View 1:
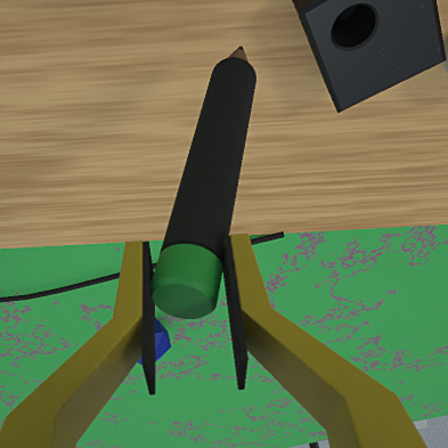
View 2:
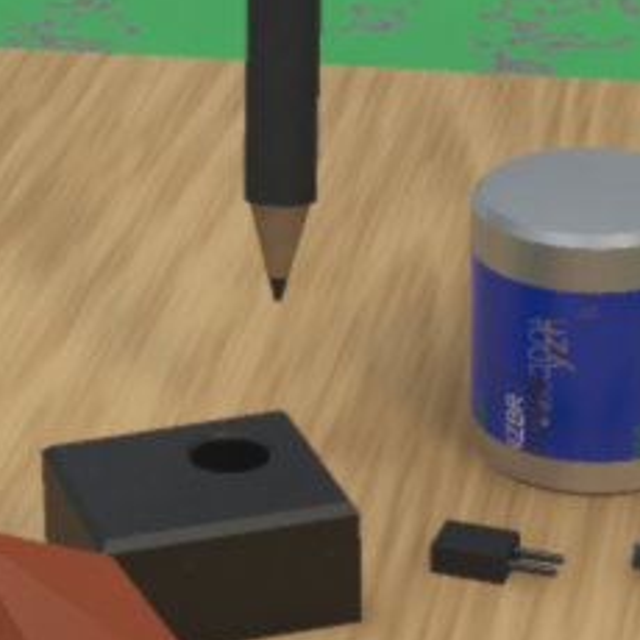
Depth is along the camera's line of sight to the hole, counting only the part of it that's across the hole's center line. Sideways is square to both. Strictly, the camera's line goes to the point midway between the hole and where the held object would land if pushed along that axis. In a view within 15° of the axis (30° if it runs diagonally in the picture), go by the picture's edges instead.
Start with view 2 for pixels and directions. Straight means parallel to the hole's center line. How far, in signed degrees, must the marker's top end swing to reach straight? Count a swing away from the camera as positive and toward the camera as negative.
-13°

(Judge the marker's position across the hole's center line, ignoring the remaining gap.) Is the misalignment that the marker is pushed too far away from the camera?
Yes

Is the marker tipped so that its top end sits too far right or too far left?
right

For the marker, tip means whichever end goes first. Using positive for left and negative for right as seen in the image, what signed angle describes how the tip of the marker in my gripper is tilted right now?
3°

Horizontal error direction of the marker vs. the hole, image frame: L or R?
R

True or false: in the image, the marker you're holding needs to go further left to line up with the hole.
True

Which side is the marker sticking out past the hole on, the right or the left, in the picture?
right
